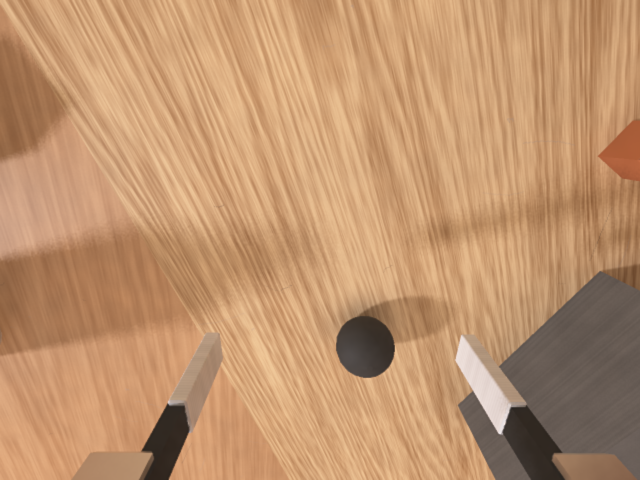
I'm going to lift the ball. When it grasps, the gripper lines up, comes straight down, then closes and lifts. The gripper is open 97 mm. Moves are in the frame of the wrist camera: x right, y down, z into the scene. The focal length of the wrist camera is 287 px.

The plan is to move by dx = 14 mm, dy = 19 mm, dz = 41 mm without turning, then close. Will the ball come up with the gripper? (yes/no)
no
